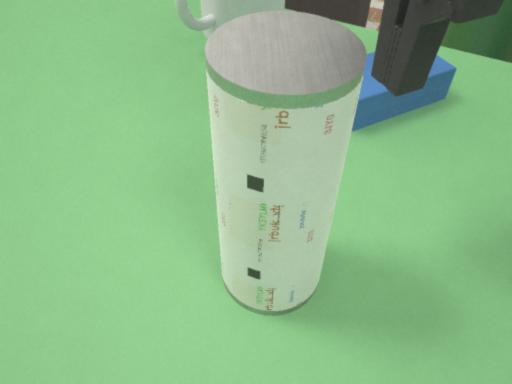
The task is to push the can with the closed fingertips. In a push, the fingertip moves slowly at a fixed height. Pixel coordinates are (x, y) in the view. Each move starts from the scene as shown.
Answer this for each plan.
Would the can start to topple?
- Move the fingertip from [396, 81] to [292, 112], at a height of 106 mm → Yes
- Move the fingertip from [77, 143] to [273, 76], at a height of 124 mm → Yes
